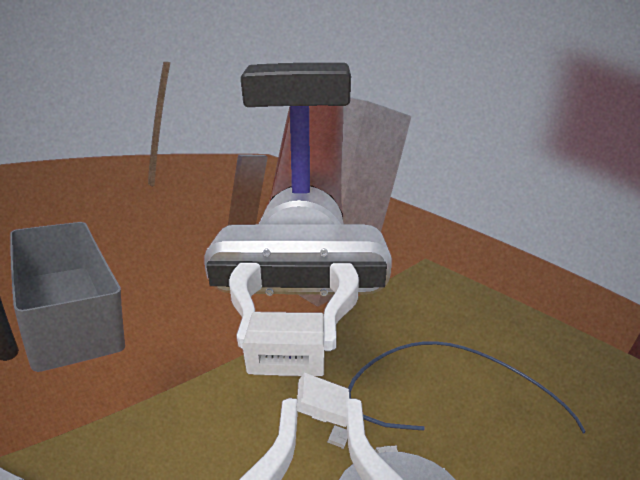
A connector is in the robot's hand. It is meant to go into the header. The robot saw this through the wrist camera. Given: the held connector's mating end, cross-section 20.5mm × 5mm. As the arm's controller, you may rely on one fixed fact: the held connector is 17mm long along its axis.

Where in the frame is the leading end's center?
[323, 384]
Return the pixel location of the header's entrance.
[283, 360]
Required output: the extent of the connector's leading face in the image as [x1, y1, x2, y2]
[298, 371, 348, 395]
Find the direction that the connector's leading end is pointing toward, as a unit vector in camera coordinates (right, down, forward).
[0.01, -0.38, 0.92]
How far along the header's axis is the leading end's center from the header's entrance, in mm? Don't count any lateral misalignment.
7 mm
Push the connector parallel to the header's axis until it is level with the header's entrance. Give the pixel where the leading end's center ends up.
[323, 372]
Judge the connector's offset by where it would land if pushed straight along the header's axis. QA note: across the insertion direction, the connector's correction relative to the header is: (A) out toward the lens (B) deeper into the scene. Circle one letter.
A
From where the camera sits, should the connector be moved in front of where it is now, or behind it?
in front
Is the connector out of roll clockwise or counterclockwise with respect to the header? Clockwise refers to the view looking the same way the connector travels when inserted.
Clockwise
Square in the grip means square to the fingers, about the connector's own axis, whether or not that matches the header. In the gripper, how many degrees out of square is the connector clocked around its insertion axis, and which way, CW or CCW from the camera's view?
28.6° CW
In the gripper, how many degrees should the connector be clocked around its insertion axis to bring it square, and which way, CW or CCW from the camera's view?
28.6° CCW
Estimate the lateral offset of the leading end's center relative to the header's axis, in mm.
18 mm
